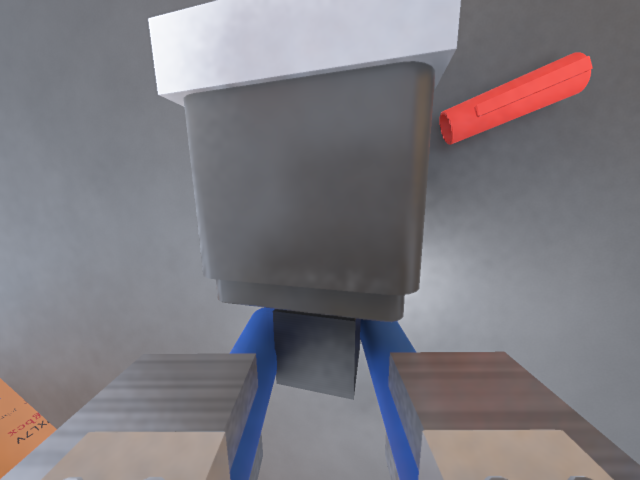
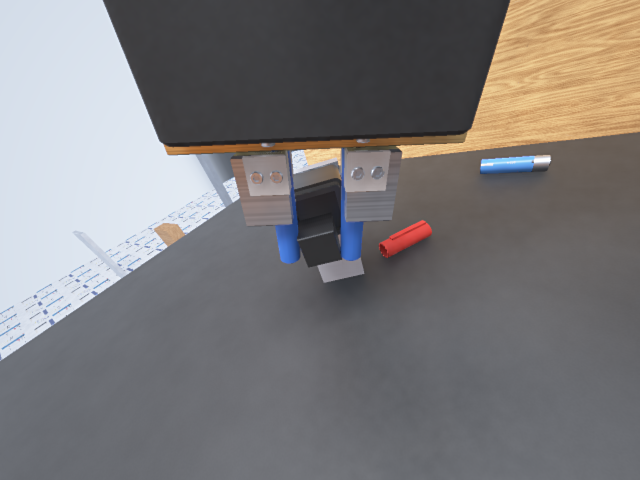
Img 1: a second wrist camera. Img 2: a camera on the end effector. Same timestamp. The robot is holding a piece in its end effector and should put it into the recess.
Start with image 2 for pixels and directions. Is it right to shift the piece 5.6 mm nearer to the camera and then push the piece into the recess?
Yes. It's already straight, so go ahead.
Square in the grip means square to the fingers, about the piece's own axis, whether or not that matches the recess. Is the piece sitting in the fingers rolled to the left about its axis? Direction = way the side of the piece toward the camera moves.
Yes
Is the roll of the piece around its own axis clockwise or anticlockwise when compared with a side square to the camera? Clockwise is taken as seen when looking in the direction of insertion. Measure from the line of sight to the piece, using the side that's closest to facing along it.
Anticlockwise
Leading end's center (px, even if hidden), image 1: (322, 296)
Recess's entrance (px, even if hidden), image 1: (321, 278)
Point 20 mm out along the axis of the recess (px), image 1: (322, 351)
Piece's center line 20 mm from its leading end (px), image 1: (322, 361)
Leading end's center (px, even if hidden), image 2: (319, 230)
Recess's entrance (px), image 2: (318, 216)
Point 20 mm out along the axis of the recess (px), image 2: (319, 233)
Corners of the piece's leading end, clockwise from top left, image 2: (300, 220), (330, 212), (338, 238), (309, 245)
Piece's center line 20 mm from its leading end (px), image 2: (320, 249)
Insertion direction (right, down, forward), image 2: [-0.02, -0.56, 0.83]
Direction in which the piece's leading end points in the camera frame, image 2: [-0.02, -0.56, 0.83]
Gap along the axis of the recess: 7.2 mm
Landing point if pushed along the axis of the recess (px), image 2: (319, 224)
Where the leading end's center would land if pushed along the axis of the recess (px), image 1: (322, 270)
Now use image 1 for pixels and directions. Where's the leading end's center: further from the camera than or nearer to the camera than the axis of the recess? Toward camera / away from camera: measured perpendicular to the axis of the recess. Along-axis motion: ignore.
Further
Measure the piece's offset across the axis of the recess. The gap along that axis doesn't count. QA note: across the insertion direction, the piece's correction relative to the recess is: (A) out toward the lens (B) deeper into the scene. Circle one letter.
A
